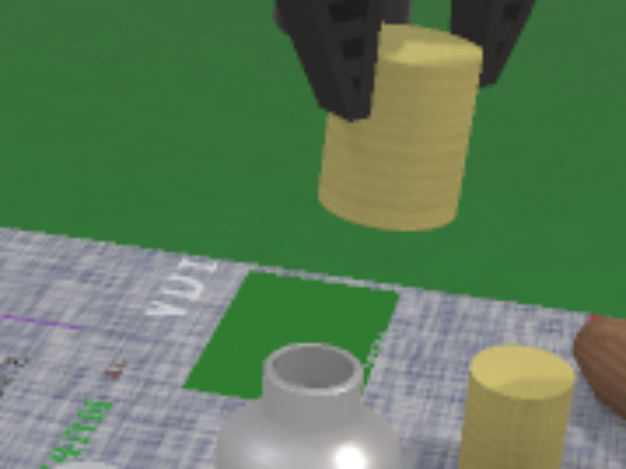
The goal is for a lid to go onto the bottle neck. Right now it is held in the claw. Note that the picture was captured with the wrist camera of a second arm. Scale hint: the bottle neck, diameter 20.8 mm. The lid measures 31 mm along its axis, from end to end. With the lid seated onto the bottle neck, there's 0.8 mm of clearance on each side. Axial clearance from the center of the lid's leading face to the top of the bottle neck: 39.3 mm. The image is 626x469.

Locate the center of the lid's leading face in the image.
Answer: (387, 204)

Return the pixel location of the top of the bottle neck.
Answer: (313, 367)

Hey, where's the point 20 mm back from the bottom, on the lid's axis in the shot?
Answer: (401, 103)

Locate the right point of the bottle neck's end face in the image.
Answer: (361, 370)

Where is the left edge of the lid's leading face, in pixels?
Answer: (318, 195)

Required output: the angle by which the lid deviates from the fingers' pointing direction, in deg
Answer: 4.8

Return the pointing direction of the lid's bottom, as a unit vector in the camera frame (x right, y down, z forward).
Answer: [-0.11, 0.88, 0.47]

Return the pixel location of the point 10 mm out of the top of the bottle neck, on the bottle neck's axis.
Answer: (316, 324)

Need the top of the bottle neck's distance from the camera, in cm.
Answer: 31.4 cm

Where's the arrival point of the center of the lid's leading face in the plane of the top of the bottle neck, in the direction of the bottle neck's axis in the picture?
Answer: (371, 380)

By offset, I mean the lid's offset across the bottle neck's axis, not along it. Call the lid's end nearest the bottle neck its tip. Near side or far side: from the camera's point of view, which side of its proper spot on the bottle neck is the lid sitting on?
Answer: Near side

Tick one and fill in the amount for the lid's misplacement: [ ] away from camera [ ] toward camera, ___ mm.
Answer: Toward camera, 3.7 mm

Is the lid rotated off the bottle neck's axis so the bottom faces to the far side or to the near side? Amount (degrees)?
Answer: 3.5 degrees to the near side

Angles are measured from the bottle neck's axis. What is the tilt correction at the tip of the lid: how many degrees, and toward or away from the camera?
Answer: 3.5° away from the camera
